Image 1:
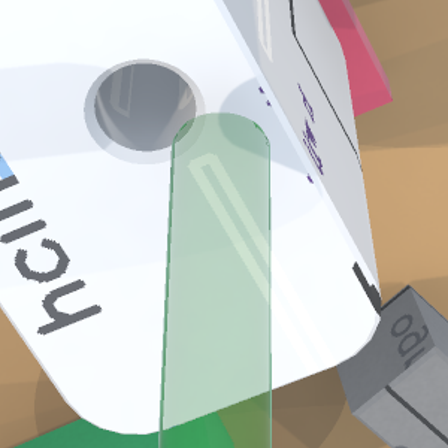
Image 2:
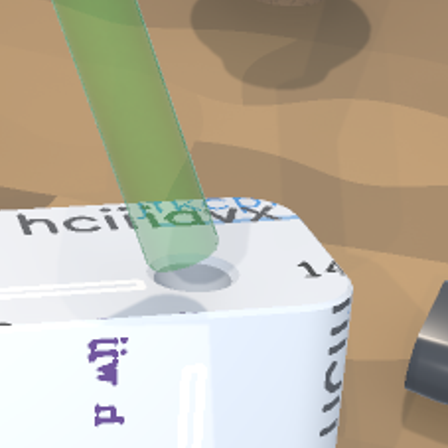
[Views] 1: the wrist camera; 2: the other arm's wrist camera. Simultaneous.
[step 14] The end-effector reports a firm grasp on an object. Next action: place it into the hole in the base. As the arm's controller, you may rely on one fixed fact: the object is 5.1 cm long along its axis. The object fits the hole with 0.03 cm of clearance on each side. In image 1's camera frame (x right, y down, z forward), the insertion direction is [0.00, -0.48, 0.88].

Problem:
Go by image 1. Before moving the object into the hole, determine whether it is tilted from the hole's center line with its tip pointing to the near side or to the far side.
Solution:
near side

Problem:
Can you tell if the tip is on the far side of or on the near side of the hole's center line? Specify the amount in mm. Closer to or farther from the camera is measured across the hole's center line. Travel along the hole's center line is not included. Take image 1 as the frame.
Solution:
0.5 mm to the near side

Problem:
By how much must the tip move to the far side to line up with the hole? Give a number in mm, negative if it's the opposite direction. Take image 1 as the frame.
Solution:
0.5

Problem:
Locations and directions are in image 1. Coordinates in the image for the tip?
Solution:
(221, 139)

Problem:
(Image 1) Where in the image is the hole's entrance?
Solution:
(144, 112)

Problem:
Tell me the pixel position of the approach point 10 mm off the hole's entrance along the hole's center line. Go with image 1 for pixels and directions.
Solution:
(140, 168)

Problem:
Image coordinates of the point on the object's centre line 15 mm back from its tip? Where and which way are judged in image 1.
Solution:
(218, 278)

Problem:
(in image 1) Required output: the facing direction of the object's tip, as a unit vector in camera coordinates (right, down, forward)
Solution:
[0.02, -0.77, 0.64]

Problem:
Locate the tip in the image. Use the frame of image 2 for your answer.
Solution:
(184, 257)

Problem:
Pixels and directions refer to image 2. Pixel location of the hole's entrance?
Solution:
(192, 272)

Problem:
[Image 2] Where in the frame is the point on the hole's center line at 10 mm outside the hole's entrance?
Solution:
(197, 198)

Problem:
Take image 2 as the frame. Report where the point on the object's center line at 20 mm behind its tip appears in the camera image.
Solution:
(130, 102)

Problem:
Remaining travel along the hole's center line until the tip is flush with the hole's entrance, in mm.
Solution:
5.3 mm

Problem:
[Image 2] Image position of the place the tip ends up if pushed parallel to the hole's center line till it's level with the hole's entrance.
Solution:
(182, 296)

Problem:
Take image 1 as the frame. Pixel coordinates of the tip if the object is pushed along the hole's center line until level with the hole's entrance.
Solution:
(221, 111)

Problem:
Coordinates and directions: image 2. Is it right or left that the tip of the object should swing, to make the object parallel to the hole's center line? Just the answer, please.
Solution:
left

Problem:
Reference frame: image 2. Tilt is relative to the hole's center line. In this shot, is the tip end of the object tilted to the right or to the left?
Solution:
It's tilted to the right.
